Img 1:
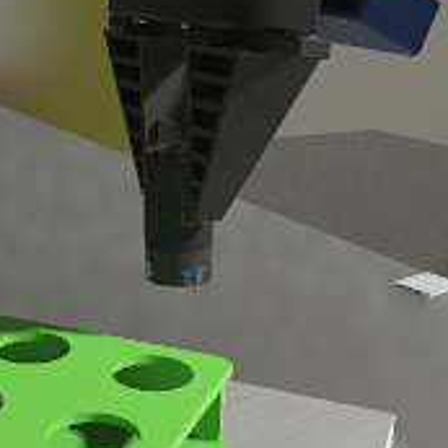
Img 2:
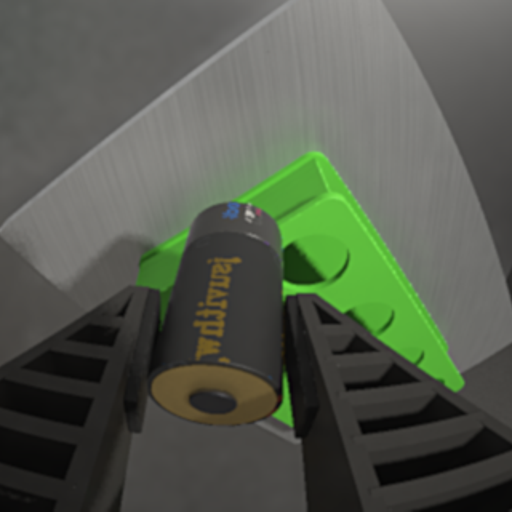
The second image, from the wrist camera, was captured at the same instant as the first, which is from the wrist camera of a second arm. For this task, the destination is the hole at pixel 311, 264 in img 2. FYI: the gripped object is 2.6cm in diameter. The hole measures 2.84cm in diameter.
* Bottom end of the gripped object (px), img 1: [179, 278]
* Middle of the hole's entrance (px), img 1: [152, 372]
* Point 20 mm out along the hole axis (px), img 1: [154, 317]
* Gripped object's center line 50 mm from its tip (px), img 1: [177, 147]
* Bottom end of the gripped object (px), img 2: [235, 240]
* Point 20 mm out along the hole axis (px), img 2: [321, 305]
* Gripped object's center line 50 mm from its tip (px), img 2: [213, 399]
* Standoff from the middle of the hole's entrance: 20.1 mm
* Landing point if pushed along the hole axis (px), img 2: [233, 200]
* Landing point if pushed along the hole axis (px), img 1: [177, 328]

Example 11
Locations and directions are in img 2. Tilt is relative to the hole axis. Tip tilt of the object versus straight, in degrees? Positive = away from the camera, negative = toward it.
+2°

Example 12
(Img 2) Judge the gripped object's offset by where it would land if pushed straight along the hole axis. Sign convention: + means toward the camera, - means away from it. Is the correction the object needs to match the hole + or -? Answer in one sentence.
The correction is -.

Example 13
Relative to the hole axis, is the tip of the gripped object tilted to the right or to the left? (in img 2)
Right

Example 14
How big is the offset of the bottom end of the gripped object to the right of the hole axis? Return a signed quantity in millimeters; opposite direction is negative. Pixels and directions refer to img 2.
-22.6

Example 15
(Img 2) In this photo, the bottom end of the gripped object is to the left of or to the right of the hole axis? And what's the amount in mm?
Left, 22.6 mm
